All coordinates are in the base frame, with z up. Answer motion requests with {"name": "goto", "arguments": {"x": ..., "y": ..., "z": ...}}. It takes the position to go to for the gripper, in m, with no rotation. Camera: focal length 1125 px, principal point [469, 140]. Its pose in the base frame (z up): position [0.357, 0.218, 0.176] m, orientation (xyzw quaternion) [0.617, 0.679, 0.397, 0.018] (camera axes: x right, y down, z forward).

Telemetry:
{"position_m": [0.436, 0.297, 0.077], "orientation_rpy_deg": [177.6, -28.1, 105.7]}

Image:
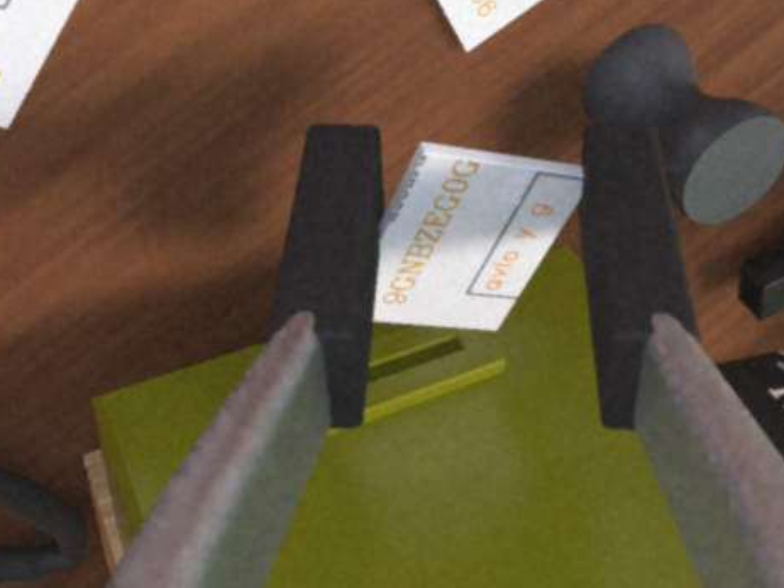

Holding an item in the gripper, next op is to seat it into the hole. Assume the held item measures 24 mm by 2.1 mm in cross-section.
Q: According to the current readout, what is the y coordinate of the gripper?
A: 0.297
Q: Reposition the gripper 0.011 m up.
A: {"name": "goto", "arguments": {"x": 0.436, "y": 0.297, "z": 0.088}}
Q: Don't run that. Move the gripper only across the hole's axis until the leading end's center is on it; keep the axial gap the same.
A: {"name": "goto", "arguments": {"x": 0.437, "y": 0.292, "z": 0.077}}
